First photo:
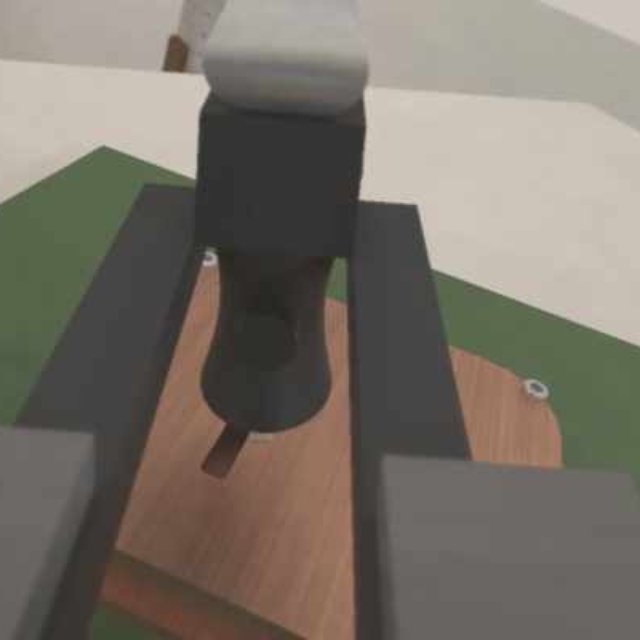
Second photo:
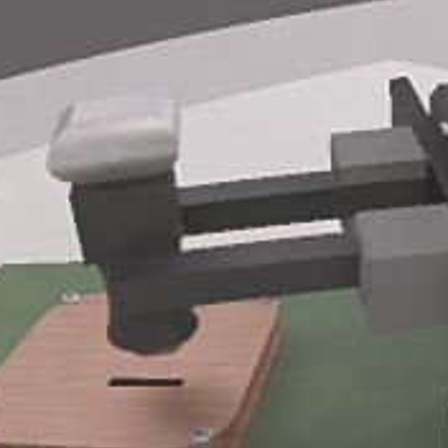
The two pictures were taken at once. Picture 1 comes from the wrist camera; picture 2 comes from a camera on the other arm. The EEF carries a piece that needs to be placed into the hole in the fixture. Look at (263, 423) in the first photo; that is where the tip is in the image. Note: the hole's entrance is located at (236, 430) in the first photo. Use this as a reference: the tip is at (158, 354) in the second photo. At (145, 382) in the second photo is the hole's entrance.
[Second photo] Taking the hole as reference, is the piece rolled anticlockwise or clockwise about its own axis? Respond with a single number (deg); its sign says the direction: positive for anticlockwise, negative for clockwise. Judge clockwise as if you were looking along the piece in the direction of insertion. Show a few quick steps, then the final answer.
Across its tip, its midline runs from (142, 356) to (173, 352)
Matched to the hole, that would run from (143, 353) to (173, 355)
So it's rolled about 15° anticlockwise
Final answer: 15
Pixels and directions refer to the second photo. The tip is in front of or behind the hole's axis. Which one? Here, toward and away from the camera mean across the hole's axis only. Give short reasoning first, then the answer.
The second photo: tip at (158, 354), hole at (145, 382)
The first photo: tip at (263, 423), hole at (236, 430)
Let g be the gap along the axis, d the offset away from the second photo's camera, and s the offset to the right in the second photo
s ≈ 4.7 mm
In the second photo it looks 6.7 mm out along the axis: 0.87 g + 0.49 d - 0.01 s = 6.7
In the first photo it looks 3.7 mm across the axis (right is positive): 0.98 d + 0.22 s = 3.7
Solving: g = 6.2 mm, d = 2.7 mm
Final answer: Behind
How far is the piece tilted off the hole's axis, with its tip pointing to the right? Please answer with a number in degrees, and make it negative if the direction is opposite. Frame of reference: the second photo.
1
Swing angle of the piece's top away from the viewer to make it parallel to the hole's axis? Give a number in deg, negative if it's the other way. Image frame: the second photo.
10
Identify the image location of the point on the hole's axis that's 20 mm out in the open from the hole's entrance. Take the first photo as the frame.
(265, 329)
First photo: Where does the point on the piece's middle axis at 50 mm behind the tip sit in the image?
(285, 129)
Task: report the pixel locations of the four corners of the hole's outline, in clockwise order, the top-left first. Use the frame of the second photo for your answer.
(111, 377), (185, 379), (181, 387), (106, 385)
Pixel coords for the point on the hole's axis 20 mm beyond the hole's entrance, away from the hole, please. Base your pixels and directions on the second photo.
(132, 315)
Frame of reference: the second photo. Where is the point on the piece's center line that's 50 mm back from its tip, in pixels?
(125, 189)
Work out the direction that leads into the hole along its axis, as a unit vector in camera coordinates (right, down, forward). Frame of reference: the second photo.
[0.08, 0.86, 0.50]
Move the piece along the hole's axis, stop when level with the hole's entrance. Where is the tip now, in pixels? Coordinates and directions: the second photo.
(161, 374)
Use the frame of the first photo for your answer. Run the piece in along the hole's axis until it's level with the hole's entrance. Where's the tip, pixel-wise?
(254, 454)
